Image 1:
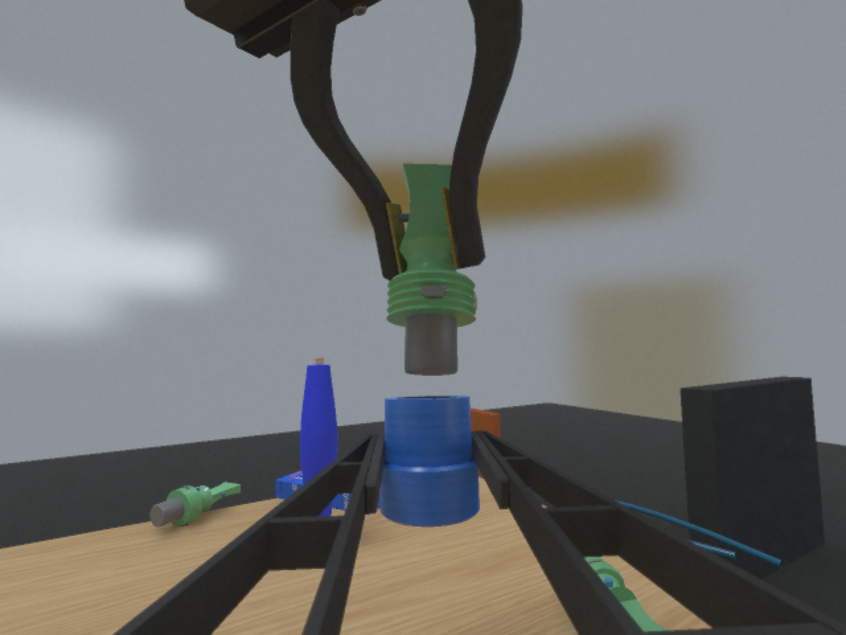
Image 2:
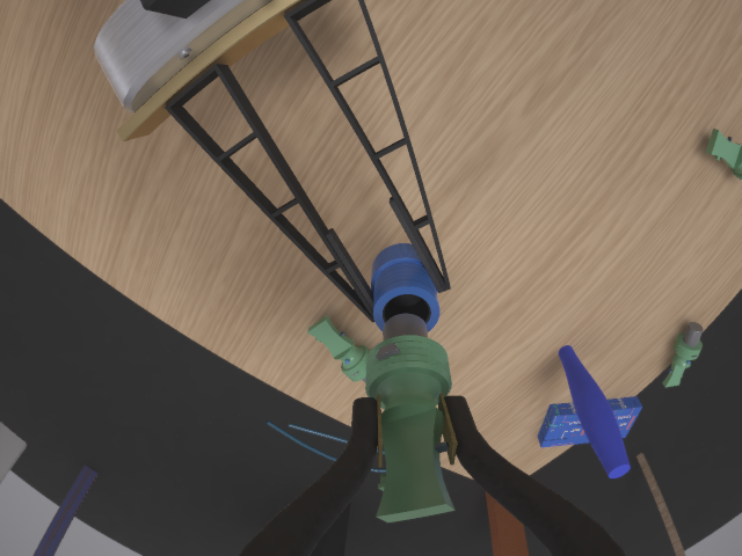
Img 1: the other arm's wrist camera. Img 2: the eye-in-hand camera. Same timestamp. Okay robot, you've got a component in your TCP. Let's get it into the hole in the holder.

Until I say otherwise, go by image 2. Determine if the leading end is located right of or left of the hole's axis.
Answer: Left
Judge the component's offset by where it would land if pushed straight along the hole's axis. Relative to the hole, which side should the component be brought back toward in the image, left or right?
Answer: Right
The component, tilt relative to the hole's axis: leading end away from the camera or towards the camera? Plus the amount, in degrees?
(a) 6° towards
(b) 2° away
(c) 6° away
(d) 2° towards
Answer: a
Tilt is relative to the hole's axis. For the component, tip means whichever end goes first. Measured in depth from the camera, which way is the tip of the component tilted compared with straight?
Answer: Toward the camera
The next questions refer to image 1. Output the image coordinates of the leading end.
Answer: (431, 372)
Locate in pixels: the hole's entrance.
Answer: (427, 397)
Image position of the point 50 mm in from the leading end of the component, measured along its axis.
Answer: (431, 219)
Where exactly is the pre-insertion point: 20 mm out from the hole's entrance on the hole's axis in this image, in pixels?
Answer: (425, 330)
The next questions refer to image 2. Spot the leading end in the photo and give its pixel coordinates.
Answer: (404, 328)
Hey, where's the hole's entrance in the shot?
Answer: (406, 314)
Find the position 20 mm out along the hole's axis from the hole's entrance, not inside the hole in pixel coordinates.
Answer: (409, 350)
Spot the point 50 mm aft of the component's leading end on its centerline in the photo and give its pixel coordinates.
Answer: (412, 453)
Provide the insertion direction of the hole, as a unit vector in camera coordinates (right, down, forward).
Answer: [0.03, -0.54, 0.84]
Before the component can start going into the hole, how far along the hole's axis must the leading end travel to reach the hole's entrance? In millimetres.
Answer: 7 mm
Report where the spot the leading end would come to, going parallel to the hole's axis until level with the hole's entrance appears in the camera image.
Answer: (404, 316)
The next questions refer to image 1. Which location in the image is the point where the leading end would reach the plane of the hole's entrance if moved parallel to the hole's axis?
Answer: (431, 397)
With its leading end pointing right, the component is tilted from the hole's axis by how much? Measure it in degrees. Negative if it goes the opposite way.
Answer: -2
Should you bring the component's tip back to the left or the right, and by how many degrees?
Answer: The right, 2°
